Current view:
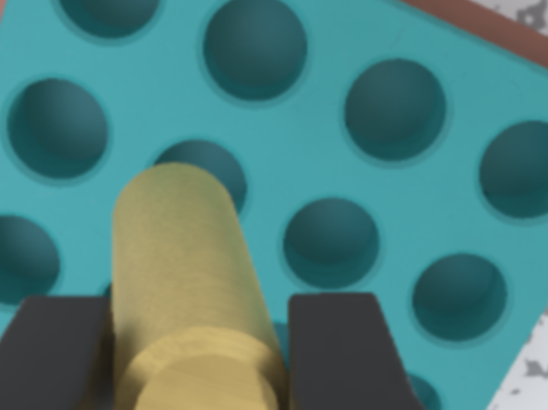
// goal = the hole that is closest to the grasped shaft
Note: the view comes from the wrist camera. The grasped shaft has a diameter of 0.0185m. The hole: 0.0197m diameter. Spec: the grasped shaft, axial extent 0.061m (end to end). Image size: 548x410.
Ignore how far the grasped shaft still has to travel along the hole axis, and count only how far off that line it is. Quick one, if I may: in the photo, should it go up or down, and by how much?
Down, 9.4 mm
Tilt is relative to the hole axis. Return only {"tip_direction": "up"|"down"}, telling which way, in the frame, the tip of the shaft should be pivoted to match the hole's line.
{"tip_direction": "down"}
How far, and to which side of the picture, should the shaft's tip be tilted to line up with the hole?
8° to the right
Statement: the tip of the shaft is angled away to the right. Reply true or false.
false
